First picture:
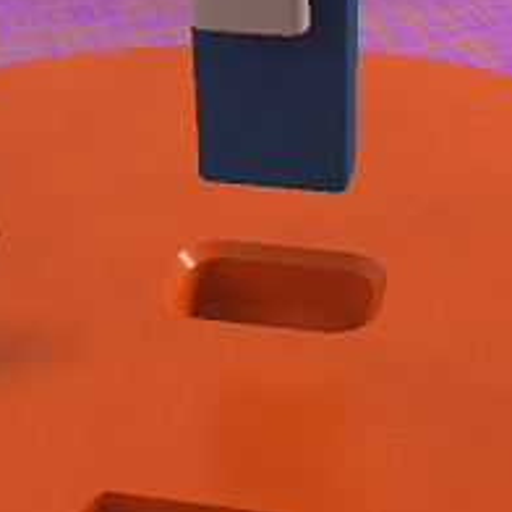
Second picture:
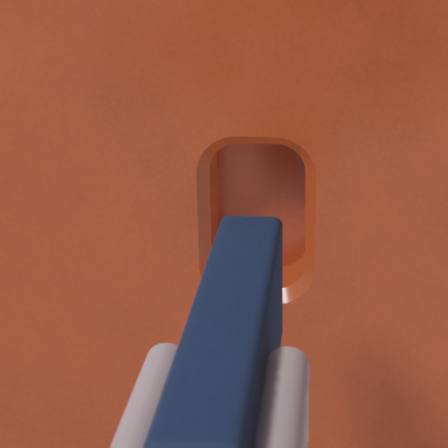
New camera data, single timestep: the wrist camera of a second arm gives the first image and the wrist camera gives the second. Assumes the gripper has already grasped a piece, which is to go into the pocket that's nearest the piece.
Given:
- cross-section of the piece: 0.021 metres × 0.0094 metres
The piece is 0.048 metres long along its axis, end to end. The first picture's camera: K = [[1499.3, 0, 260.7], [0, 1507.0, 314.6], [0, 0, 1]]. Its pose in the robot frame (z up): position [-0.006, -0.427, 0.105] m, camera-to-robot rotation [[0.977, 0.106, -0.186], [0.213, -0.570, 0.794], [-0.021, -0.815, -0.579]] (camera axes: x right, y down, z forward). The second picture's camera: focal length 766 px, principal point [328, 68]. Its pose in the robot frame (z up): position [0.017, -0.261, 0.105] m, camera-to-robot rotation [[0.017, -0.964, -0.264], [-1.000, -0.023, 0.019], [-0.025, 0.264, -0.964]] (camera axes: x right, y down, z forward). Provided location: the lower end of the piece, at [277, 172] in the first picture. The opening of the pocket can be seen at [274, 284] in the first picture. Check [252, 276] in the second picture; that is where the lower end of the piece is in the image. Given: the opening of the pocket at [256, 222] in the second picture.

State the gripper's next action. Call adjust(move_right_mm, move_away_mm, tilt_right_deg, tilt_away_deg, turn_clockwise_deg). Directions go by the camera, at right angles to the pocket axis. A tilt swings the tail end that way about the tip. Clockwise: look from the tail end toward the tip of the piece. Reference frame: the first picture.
adjust(-0.8, 2.0, 0, 0, 0)
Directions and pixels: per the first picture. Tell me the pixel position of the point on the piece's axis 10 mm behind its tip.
[276, 108]
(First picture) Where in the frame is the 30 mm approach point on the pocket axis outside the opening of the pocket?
[271, 103]
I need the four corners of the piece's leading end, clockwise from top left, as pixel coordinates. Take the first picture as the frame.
[216, 152], [351, 164], [341, 193], [203, 180]
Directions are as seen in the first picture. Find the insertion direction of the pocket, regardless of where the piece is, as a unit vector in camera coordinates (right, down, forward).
[0.02, 0.81, 0.58]
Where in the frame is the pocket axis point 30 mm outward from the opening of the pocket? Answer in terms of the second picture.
[232, 318]
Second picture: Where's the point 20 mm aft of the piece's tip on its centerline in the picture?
[234, 357]
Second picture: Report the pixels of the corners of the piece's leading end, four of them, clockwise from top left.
[225, 217], [278, 218], [278, 332], [228, 330]
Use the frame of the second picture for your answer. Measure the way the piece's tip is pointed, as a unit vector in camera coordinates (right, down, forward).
[0.02, -0.27, 0.96]
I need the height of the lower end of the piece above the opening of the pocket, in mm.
20.2
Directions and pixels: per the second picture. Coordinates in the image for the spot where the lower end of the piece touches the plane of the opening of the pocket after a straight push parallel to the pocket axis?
[266, 217]
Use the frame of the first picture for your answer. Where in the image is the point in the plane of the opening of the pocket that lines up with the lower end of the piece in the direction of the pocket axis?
[279, 291]
